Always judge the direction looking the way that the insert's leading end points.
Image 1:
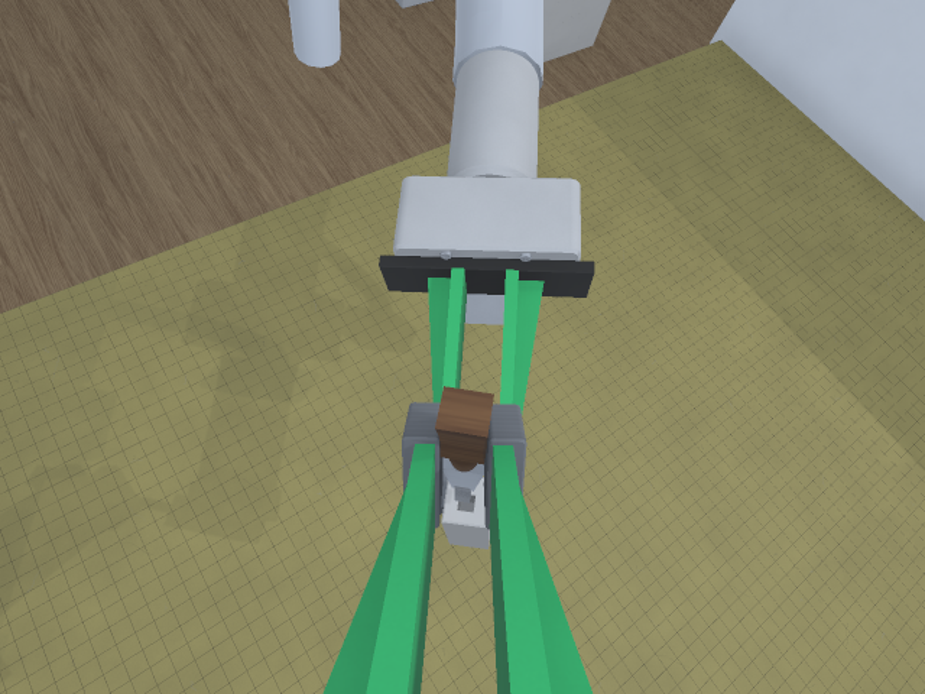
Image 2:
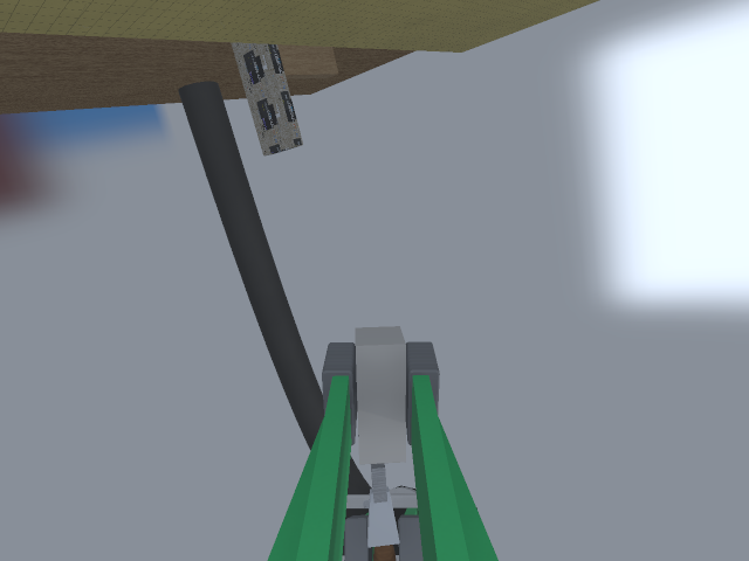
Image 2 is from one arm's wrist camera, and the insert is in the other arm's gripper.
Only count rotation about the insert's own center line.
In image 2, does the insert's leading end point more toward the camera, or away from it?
toward
